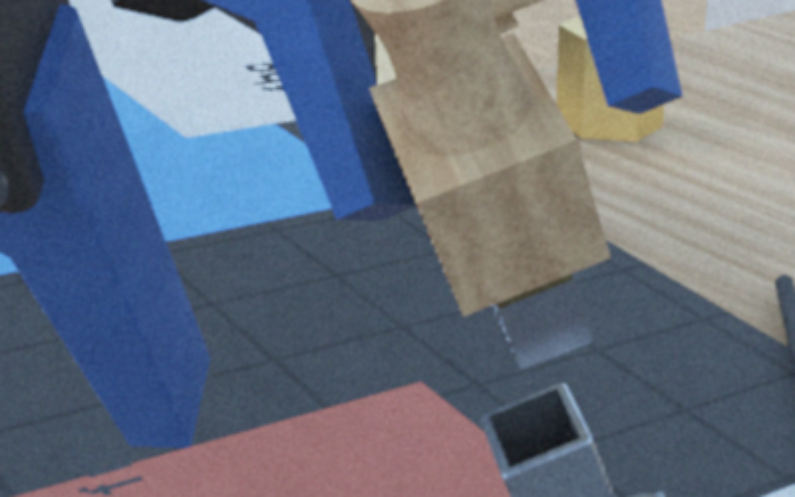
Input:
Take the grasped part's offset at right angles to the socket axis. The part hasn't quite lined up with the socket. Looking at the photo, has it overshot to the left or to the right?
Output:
It has overshot to the right.
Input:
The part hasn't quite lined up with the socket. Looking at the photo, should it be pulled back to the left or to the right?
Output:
It should be pulled back to the left.
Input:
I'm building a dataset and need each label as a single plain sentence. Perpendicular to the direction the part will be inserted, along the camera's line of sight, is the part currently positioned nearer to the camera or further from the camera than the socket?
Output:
It is positioned further from the camera.
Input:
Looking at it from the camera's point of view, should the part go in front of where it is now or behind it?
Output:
front
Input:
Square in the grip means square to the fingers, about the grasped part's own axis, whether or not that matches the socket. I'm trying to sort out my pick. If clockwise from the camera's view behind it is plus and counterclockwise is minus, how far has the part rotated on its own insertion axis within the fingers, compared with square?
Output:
-22°
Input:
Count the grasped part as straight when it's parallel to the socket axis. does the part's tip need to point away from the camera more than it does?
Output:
no
